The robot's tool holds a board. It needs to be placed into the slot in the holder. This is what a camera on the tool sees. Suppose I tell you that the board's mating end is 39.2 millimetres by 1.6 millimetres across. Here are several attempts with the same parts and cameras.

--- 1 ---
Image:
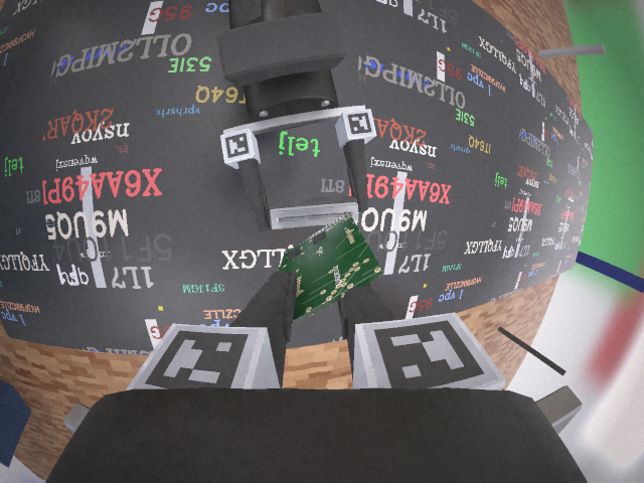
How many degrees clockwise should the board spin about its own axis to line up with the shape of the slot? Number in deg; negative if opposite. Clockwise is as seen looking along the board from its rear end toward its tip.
29.8

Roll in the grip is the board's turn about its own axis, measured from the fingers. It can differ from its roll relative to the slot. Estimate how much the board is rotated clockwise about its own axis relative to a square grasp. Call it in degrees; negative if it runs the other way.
-30.7

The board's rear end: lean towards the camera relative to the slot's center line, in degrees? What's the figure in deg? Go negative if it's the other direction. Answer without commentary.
2.1

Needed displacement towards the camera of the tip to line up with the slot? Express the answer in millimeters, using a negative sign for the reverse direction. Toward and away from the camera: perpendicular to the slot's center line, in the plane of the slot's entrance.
6

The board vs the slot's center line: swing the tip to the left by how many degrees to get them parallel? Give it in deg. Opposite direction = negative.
5.1

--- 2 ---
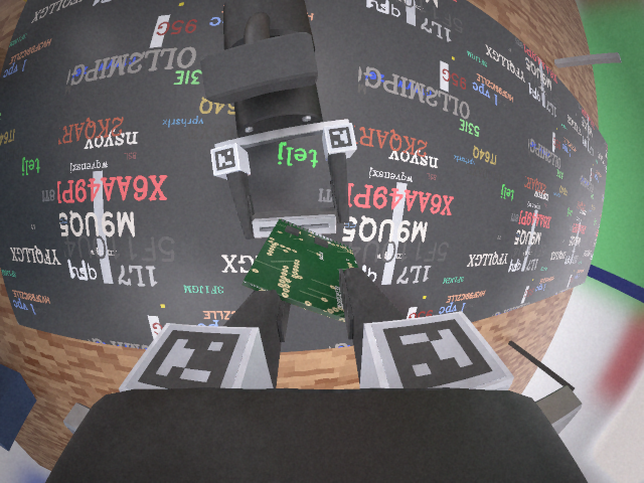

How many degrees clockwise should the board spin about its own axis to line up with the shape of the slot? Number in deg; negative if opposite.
-25.9

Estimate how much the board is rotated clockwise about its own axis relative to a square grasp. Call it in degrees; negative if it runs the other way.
25.9

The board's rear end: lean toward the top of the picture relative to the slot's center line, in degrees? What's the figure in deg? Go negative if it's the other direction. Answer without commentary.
-1.2

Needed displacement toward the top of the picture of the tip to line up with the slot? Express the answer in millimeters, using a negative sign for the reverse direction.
0

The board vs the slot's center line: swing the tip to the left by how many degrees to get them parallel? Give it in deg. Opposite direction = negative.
1.5

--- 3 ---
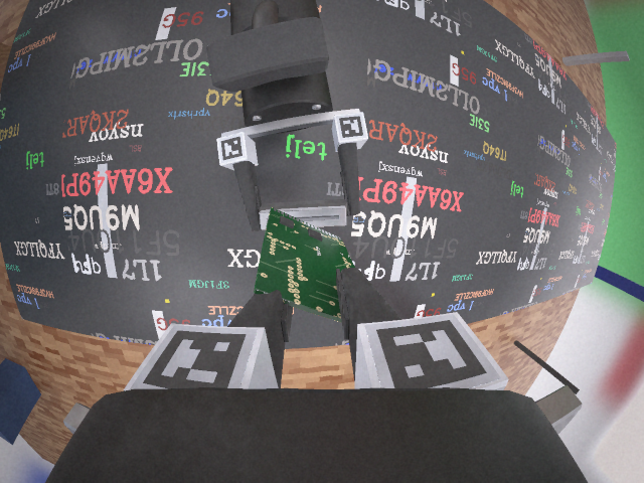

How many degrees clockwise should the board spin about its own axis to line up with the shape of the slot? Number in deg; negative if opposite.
-30.1

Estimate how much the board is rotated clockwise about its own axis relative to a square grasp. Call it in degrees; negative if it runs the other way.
30.4

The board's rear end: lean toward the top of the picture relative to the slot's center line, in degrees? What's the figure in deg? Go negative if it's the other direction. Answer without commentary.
-6.6

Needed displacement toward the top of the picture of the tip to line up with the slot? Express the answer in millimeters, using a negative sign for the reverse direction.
0

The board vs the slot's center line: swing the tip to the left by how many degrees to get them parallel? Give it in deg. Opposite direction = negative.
-6.0

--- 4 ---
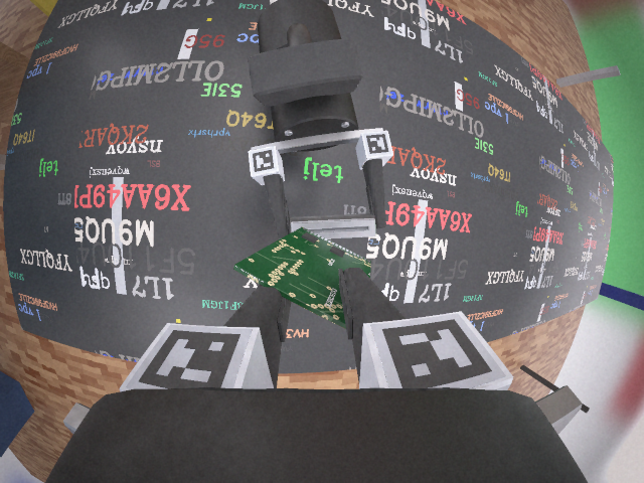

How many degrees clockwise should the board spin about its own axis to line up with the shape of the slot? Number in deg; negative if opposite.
-27.4

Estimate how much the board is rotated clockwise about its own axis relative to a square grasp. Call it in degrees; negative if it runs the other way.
27.3

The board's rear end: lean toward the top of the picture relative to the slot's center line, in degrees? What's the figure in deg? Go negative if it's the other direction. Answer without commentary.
-1.4

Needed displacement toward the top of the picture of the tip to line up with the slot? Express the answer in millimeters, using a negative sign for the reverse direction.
6

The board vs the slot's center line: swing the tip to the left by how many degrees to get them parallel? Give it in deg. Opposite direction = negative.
12.2

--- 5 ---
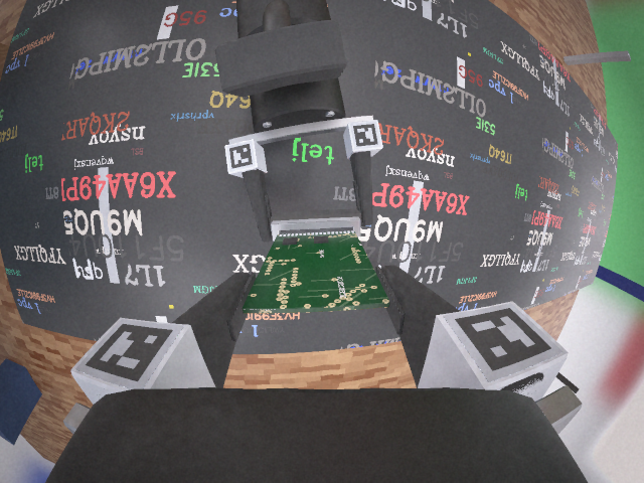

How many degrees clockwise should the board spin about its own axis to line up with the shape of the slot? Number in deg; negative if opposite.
0.0

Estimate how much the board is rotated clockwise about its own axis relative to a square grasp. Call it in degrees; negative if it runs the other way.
0.0

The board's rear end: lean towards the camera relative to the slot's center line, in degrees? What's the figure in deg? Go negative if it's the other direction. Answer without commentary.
0.0

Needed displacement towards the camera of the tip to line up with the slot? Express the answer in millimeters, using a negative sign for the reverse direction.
0

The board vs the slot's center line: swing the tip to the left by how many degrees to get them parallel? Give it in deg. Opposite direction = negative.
0.0

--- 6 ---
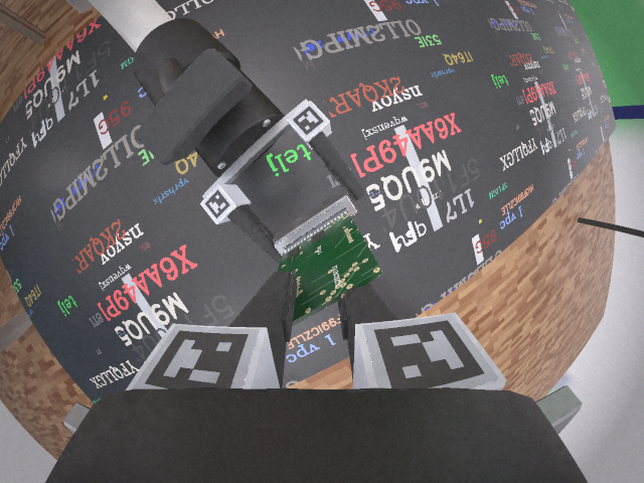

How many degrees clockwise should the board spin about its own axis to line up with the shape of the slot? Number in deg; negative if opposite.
0.0

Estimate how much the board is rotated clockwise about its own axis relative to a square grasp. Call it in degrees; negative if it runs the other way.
-31.3

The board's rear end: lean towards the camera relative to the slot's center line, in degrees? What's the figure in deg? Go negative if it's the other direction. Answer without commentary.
-0.1

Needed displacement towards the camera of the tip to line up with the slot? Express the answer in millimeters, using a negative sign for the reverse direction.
0

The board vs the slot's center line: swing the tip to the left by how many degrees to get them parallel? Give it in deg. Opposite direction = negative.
-0.2
